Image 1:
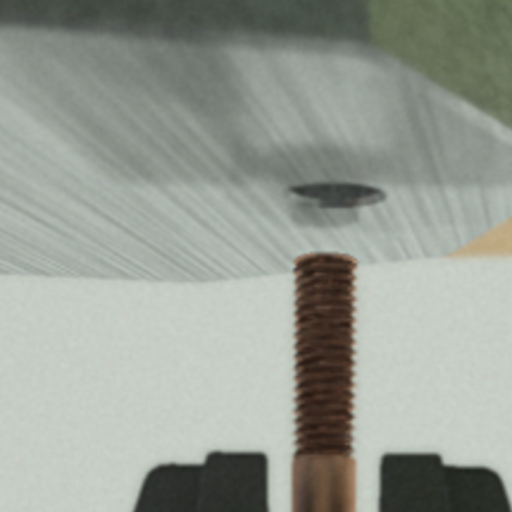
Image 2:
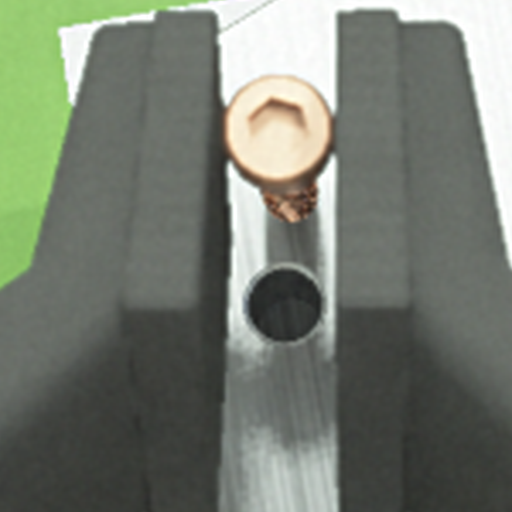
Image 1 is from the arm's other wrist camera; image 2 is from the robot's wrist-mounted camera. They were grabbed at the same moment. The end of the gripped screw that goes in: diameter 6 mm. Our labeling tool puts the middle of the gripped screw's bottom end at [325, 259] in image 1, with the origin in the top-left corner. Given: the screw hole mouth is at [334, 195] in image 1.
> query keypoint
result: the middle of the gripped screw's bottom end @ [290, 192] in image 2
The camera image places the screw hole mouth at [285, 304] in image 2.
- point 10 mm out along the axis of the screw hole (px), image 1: [333, 319]
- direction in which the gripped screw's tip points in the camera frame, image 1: [0.01, -1.00, 0.08]
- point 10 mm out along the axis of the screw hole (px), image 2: [281, 288]
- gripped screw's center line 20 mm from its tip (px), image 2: [284, 159]
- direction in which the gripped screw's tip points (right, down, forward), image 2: [0.02, 0.17, 0.99]
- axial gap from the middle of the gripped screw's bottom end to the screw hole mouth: 3.1 mm
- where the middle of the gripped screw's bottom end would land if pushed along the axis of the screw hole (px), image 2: [291, 199]
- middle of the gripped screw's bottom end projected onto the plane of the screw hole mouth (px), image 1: [325, 224]
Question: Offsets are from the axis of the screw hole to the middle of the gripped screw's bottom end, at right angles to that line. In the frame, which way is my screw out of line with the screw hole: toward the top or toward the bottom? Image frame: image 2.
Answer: top
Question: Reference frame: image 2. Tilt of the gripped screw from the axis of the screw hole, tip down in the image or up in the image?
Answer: up
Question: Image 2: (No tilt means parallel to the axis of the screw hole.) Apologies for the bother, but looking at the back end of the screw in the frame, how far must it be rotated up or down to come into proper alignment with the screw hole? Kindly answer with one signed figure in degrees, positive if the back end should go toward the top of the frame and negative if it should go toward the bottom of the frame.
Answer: +3.3°
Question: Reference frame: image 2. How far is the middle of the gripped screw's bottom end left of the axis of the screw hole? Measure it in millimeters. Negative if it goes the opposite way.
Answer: -0.7
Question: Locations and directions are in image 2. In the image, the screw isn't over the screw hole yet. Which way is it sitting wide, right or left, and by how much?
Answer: Right, 0.7 mm
